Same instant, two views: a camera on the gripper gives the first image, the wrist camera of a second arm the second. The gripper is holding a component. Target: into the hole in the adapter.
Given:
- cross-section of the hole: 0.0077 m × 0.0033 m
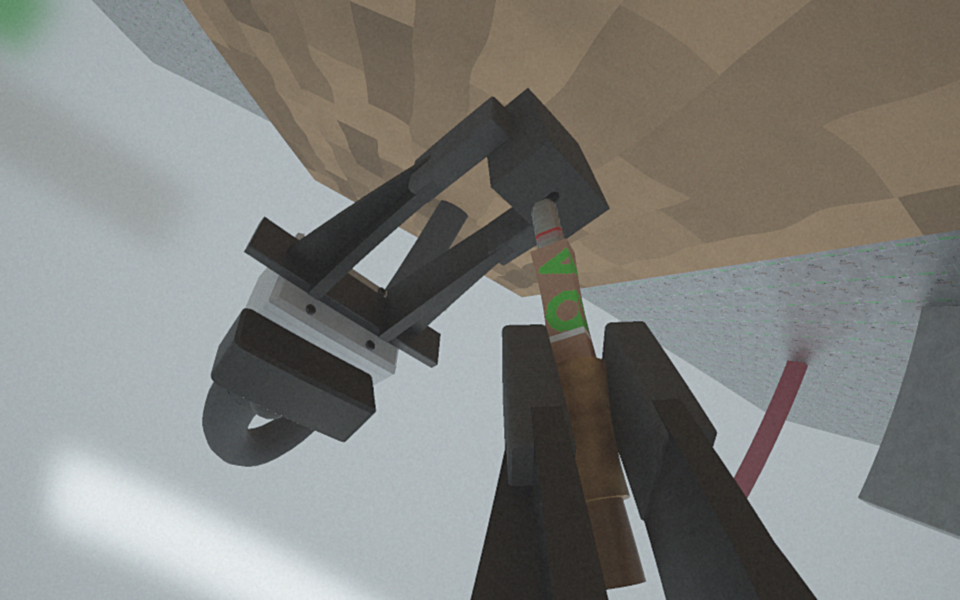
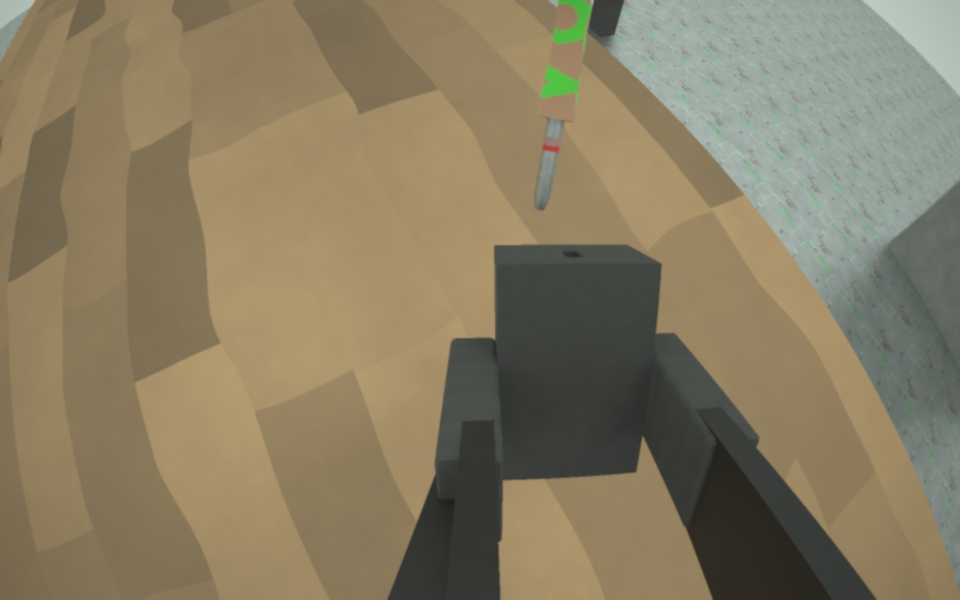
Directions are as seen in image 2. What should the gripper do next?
Tilt the component's back end 11° left and 6° to the far side, pivoting on its leading end. Roll it 14° counterclockwise, as seen from its back end. Move the component 6.6 mm right. Then guide it straight in.
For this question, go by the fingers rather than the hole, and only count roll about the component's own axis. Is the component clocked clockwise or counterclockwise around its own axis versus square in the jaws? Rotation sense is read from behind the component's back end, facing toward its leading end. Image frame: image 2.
Counterclockwise
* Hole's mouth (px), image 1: (549, 200)
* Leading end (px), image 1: (542, 202)
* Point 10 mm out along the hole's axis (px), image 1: (554, 219)
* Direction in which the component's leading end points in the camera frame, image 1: [-0.06, -0.83, 0.55]
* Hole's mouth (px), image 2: (572, 253)
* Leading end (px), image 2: (540, 208)
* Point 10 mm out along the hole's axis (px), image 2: (573, 205)
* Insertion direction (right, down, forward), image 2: [0.02, 0.96, 0.27]
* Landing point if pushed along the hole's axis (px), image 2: (540, 253)
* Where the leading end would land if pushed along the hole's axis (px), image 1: (537, 185)
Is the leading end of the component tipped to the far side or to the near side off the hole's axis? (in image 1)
Near side
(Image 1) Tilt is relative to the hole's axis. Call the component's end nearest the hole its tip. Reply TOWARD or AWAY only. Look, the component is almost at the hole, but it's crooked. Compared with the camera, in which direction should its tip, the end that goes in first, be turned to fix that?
AWAY
